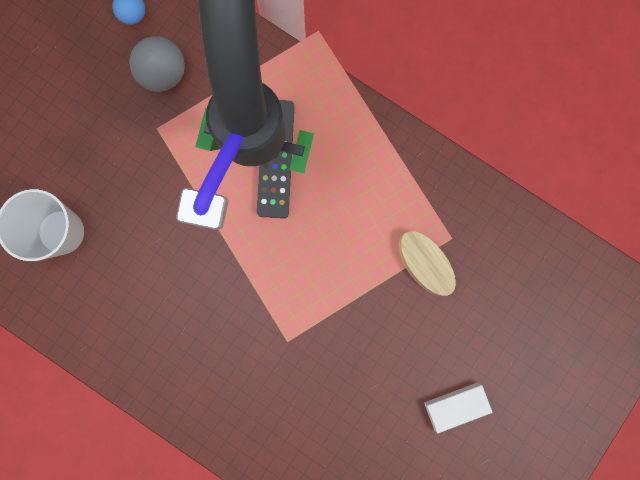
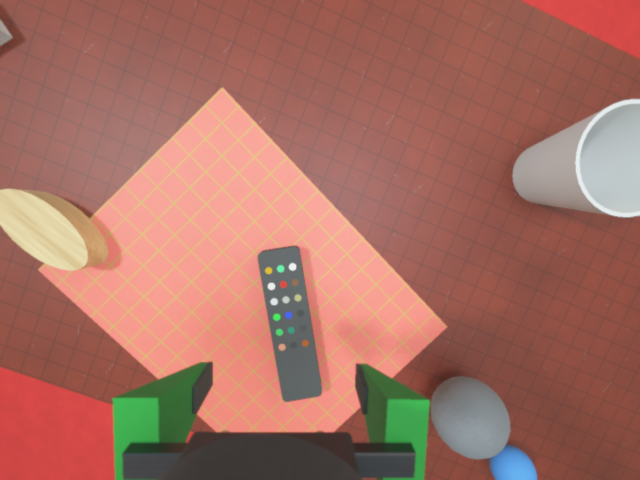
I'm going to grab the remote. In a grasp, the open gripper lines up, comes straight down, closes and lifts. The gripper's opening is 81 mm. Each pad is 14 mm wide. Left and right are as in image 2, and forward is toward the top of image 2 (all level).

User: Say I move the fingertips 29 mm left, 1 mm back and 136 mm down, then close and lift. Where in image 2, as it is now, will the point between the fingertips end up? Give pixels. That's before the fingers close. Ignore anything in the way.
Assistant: [266, 303]

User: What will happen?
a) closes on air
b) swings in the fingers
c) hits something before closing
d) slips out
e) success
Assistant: c

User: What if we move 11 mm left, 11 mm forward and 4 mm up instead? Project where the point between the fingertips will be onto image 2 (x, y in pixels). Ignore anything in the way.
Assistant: [264, 359]

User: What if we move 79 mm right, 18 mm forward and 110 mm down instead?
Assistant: [377, 290]

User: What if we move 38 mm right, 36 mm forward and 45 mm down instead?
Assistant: [341, 290]
